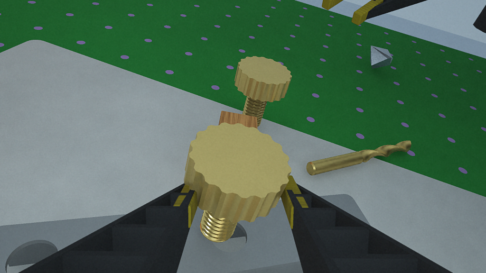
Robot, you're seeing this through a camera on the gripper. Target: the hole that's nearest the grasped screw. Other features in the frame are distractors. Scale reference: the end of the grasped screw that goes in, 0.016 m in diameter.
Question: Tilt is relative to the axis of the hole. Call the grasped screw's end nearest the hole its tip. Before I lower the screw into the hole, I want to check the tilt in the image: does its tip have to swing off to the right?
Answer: Yes
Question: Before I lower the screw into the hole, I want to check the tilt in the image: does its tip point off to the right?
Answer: No
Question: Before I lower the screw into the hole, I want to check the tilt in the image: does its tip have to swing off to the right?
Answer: Yes
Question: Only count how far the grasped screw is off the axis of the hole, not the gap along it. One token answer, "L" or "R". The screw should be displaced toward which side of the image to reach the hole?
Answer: R
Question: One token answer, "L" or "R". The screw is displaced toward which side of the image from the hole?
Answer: L
